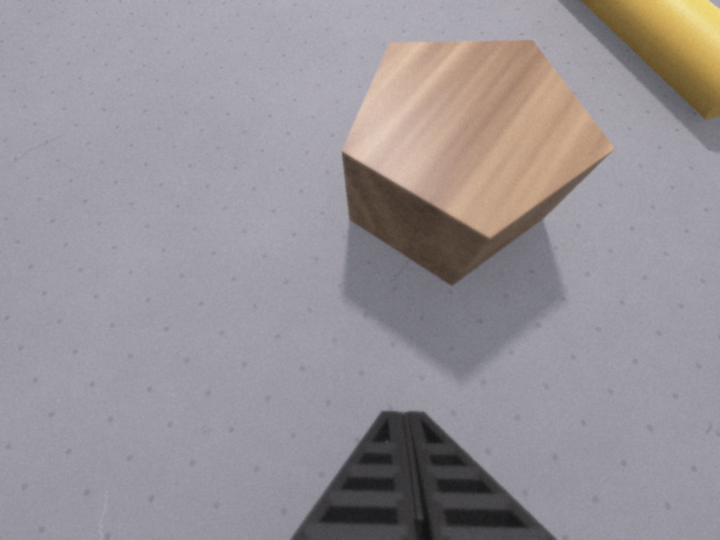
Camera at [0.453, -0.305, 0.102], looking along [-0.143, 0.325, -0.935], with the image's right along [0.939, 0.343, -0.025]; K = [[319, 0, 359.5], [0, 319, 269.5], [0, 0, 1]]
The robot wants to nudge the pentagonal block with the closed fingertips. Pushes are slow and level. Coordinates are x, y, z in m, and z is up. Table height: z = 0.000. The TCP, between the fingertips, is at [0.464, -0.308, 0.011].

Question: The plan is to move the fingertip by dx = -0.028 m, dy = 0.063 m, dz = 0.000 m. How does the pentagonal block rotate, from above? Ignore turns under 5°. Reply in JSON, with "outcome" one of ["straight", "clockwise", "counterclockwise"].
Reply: {"outcome": "clockwise"}

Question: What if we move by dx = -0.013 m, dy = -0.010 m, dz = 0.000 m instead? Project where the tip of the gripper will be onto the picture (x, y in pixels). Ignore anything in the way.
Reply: [339, 443]

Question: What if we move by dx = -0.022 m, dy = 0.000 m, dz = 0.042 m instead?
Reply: [283, 387]
